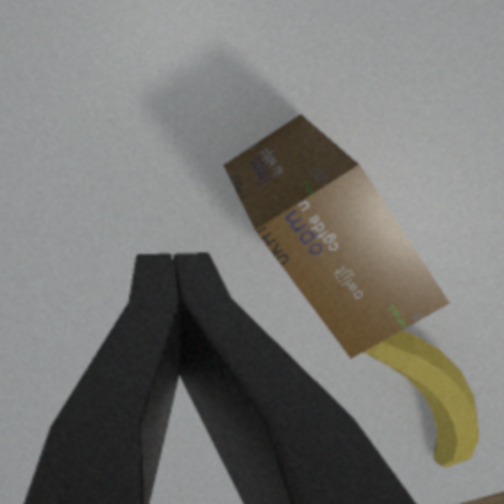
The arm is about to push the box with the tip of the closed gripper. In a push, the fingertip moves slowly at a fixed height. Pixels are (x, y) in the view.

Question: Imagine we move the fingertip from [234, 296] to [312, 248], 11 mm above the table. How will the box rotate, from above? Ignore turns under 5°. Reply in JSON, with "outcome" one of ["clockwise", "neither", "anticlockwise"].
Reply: {"outcome": "anticlockwise"}
